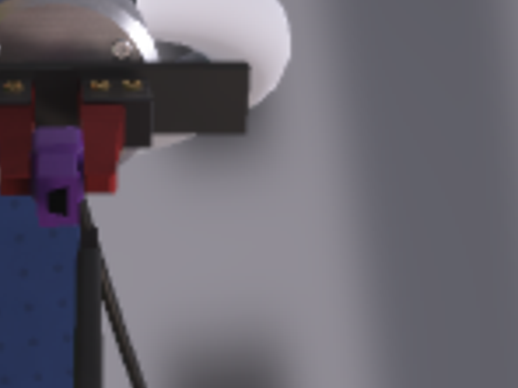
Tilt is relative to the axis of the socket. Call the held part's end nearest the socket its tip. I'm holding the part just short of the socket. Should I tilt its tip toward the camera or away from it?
Away from the camera.

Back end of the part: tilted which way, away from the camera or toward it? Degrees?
Away from the camera, 5.0°

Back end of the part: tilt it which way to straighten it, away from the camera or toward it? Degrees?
Toward the camera, 5.0°

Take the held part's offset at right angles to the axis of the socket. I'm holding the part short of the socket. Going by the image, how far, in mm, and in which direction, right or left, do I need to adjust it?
6 mm, left

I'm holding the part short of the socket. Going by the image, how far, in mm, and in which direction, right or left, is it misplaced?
6 mm, right

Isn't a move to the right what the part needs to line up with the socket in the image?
No

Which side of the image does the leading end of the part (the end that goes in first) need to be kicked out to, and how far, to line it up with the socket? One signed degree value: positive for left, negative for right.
2.2°

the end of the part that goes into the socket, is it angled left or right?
right

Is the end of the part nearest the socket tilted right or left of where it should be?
right

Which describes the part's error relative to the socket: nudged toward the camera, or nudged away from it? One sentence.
It's nudged away from the camera.
